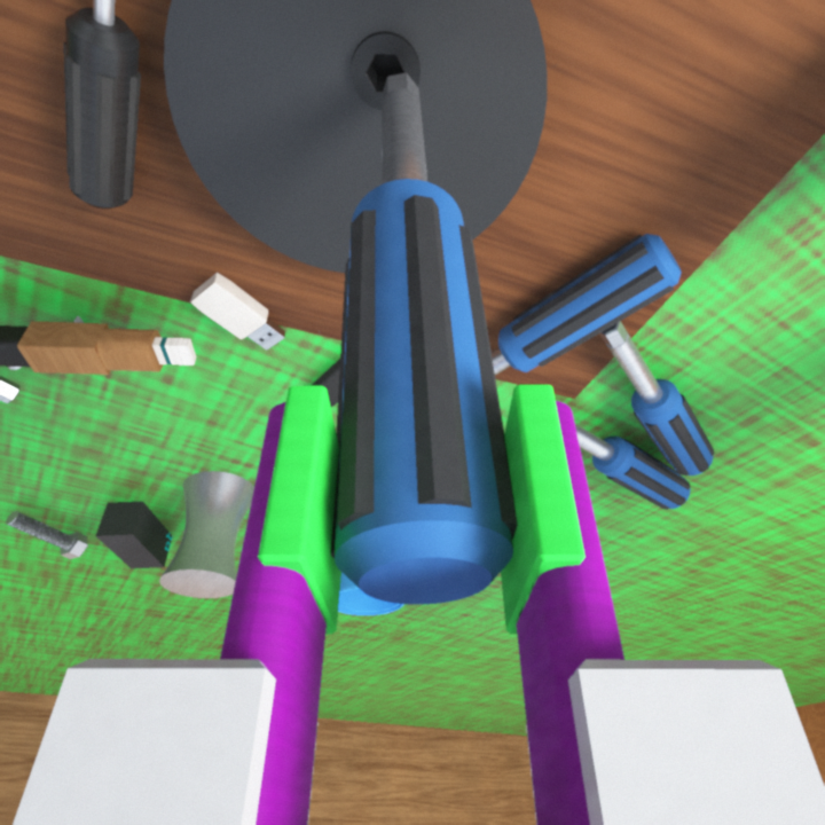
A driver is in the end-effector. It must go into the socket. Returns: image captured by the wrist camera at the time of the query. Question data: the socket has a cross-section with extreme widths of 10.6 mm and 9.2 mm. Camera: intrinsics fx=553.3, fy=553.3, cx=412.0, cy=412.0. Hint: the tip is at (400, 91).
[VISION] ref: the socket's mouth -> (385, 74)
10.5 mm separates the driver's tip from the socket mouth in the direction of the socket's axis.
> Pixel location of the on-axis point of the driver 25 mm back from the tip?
(402, 139)

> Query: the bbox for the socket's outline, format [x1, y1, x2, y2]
[367, 55, 403, 92]

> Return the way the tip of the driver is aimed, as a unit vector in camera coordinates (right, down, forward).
[-0.04, -0.80, 0.60]

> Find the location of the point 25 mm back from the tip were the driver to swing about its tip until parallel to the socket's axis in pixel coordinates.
(401, 135)

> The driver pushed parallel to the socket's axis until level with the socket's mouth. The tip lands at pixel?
(399, 74)

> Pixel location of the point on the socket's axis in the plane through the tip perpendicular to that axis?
(385, 90)

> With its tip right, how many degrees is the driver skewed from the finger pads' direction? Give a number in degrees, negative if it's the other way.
-2

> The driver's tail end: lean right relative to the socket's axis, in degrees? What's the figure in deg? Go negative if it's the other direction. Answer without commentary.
+1

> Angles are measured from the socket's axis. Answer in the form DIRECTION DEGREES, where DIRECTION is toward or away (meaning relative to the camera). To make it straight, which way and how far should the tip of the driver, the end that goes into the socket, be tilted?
away 2

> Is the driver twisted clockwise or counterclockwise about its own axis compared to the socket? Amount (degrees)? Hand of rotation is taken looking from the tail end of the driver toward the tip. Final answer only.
counterclockwise, 12°
